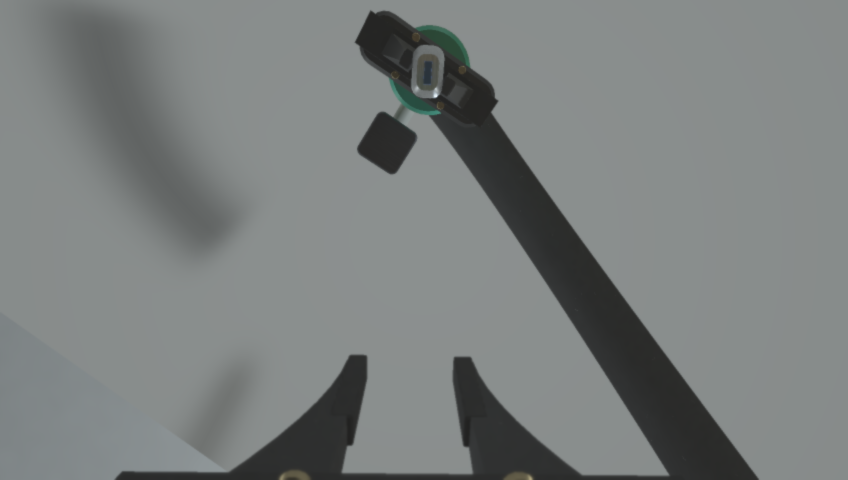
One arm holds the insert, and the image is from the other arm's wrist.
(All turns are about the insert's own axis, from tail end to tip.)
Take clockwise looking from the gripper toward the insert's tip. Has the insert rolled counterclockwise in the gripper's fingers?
No
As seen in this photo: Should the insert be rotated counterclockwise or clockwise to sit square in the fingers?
Clockwise
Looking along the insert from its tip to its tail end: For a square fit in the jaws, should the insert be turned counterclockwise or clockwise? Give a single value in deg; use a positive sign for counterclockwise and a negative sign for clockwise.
-29
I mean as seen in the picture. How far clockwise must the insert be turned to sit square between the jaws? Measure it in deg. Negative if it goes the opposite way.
29
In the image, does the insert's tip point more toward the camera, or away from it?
Toward
